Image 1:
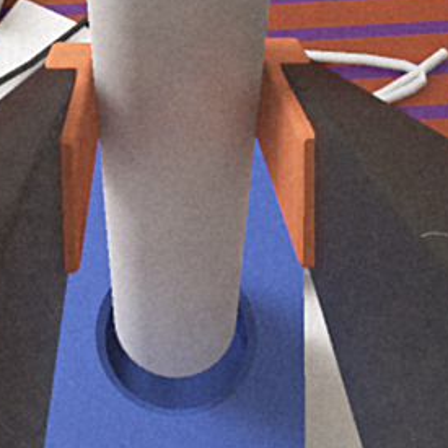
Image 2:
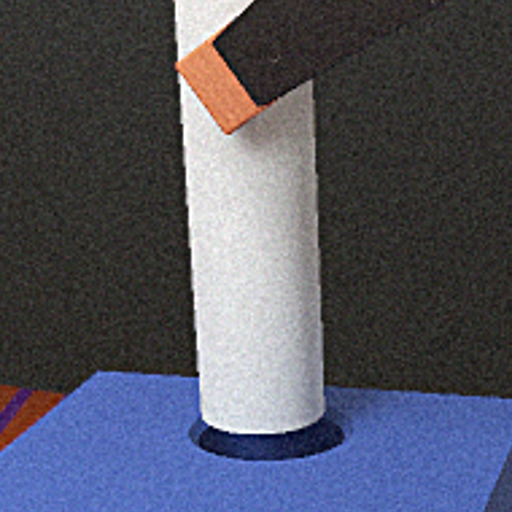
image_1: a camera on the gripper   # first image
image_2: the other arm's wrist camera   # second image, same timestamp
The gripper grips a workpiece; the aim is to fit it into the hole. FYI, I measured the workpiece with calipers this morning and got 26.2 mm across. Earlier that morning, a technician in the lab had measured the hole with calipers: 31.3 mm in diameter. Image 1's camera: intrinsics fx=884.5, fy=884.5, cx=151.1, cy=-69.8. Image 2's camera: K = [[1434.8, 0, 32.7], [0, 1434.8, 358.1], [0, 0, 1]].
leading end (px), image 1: [175, 314]
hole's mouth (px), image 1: [175, 329]
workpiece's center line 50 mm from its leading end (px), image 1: [176, 183]
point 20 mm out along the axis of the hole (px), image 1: [176, 284]
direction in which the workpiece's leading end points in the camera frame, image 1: [0.01, 0.76, 0.65]
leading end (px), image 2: [262, 411]
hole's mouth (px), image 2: [270, 428]
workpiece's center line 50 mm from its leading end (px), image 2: [251, 183]
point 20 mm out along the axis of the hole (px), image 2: [266, 341]
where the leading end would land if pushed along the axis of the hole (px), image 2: [263, 428]
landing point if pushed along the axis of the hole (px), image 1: [175, 323]
